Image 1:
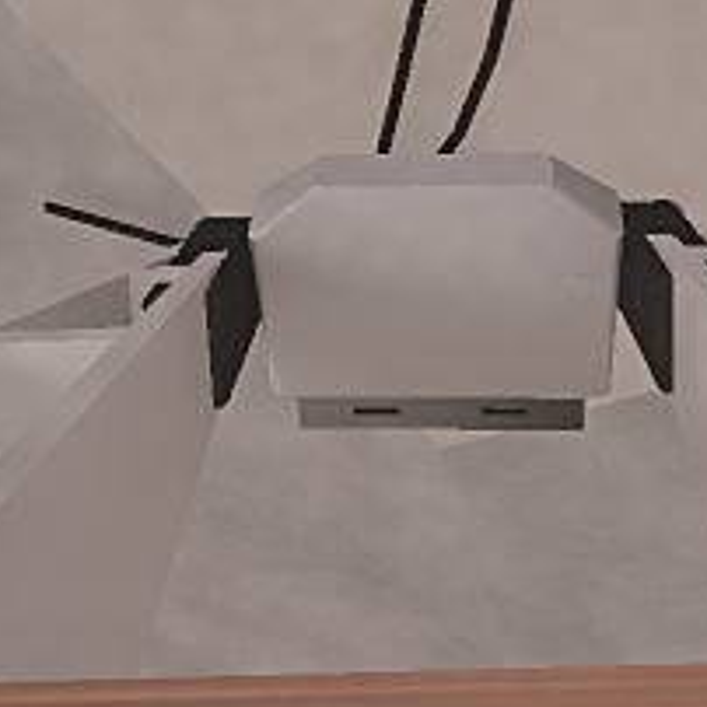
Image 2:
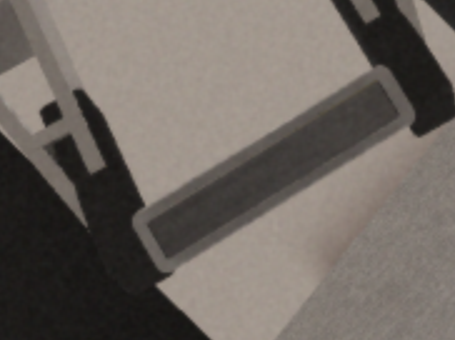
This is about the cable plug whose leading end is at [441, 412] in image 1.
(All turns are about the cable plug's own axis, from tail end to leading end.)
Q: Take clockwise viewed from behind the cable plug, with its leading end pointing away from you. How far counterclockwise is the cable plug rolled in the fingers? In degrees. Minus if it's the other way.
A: -3
